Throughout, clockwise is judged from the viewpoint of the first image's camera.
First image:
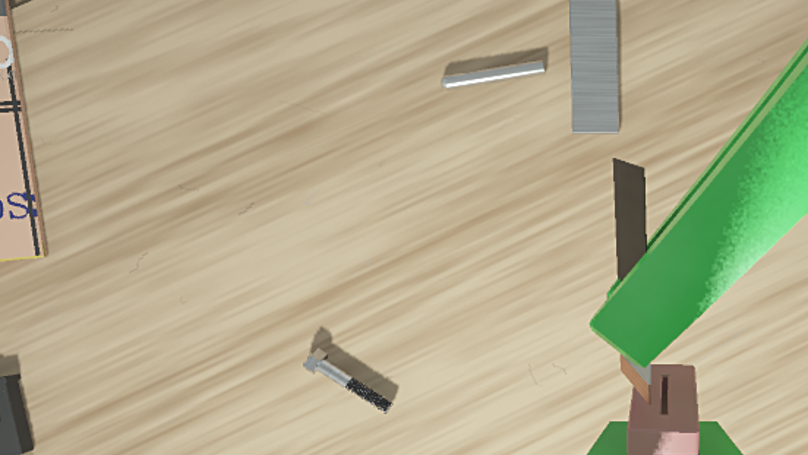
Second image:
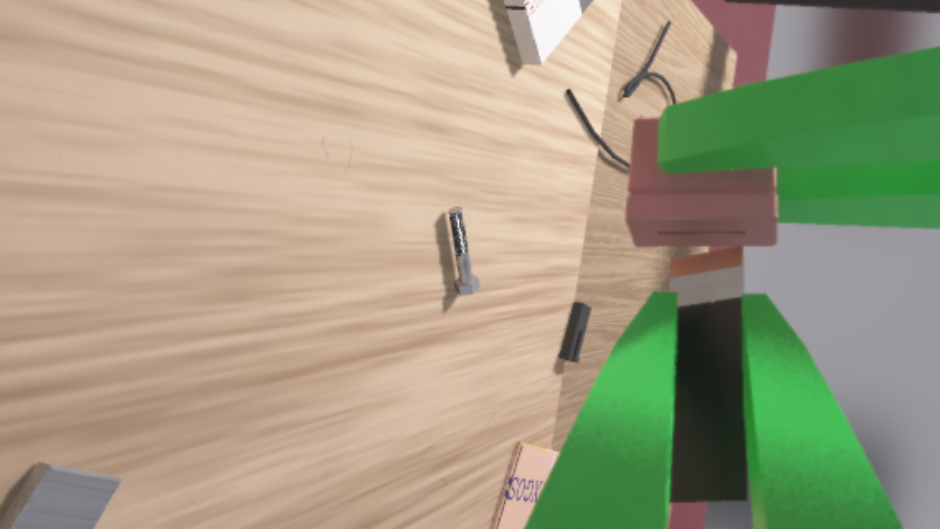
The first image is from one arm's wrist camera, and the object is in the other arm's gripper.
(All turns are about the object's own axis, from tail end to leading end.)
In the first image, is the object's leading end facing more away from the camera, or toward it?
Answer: away

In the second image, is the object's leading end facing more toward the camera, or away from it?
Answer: away

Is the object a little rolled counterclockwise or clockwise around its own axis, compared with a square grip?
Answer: counterclockwise

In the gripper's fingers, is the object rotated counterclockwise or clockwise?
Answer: counterclockwise
